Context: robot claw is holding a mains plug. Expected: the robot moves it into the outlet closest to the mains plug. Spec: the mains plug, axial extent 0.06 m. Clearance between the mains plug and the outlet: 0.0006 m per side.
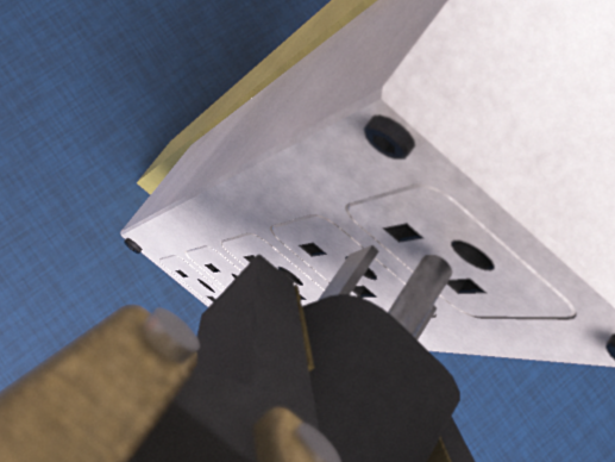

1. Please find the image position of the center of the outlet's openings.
(450, 258)

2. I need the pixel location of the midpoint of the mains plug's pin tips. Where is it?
(414, 272)

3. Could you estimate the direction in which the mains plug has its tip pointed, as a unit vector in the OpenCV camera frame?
[0.56, -0.68, 0.49]

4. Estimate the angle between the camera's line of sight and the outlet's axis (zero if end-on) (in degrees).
69

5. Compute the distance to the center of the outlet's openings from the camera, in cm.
13.3 cm

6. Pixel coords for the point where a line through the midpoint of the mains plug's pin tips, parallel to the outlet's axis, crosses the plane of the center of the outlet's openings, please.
(426, 254)

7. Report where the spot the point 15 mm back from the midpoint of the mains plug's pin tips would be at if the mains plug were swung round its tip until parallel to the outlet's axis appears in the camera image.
(357, 353)

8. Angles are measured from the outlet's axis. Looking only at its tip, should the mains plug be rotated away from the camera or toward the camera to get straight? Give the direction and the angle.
Toward the camera, 14°

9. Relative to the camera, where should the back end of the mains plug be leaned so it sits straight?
Away from the camera

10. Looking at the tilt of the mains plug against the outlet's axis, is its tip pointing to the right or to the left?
left

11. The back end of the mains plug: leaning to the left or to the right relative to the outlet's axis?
right

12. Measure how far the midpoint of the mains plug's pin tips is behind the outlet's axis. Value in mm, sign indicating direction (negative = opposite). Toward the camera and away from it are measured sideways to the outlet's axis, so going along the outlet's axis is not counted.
4.3

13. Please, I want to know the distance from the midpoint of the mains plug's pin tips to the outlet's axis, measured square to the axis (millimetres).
5.3
